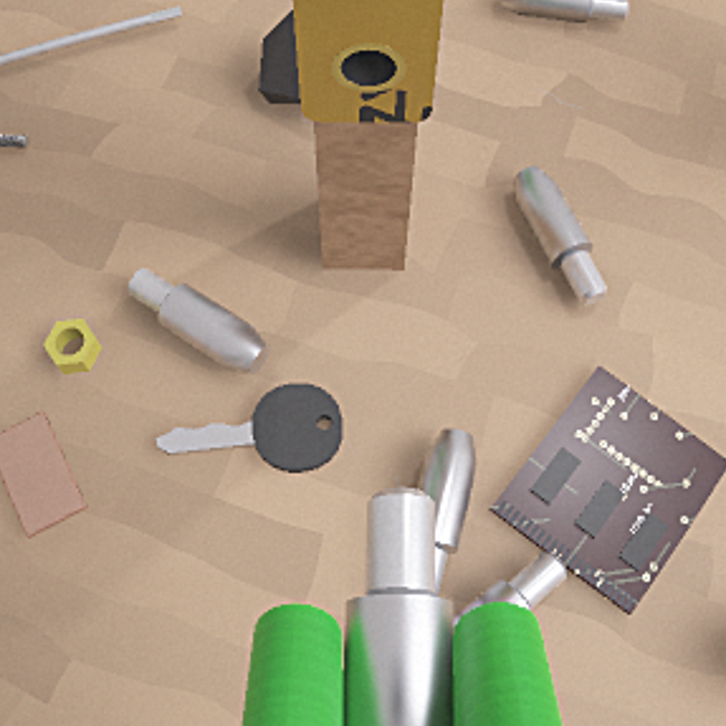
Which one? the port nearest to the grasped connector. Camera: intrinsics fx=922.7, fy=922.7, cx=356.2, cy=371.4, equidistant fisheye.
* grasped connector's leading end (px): (400, 494)
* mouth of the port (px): (368, 68)
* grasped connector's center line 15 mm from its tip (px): (399, 612)
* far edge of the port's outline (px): (369, 86)
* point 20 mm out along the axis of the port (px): (368, 167)
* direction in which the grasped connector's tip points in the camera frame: [0.03, -0.91, 0.41]
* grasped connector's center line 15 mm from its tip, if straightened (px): (401, 612)
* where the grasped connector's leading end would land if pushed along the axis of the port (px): (396, 62)
